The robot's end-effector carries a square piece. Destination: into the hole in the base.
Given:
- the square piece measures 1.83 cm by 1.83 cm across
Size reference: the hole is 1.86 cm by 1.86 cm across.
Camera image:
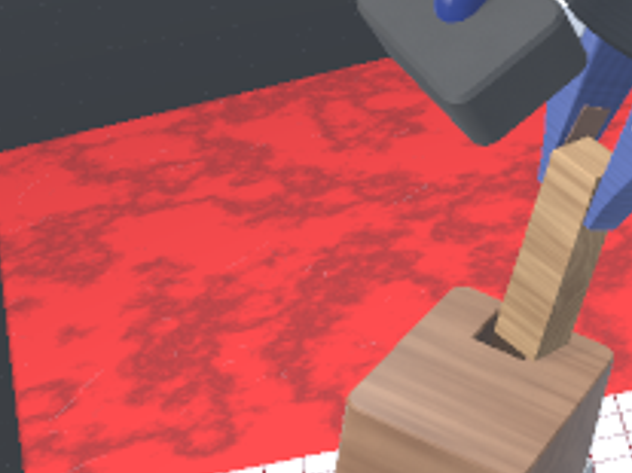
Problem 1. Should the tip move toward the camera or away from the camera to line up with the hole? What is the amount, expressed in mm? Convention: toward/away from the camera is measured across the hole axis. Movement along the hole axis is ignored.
away, 1 mm
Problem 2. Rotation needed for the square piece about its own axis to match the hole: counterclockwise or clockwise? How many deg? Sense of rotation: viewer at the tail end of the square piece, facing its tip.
counterclockwise, 16°
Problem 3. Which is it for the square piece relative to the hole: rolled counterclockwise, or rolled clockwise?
clockwise
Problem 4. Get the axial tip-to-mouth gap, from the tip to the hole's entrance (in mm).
1 mm
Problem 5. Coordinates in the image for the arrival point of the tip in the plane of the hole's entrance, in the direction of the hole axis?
(530, 341)
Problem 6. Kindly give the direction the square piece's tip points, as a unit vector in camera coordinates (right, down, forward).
[-0.29, 0.85, 0.44]
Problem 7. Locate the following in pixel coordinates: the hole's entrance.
(511, 334)
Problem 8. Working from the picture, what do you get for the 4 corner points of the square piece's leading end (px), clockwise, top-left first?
(495, 332), (528, 315), (565, 344), (533, 362)
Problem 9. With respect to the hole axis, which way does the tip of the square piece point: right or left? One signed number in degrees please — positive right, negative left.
-5
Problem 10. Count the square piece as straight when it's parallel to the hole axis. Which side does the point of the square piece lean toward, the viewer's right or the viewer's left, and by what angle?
The viewer's left, 5°
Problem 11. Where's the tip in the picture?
(530, 338)
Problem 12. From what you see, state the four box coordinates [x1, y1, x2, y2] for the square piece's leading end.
[495, 315, 565, 362]
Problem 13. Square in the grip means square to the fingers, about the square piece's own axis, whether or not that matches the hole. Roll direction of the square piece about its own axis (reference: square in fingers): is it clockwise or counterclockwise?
counterclockwise
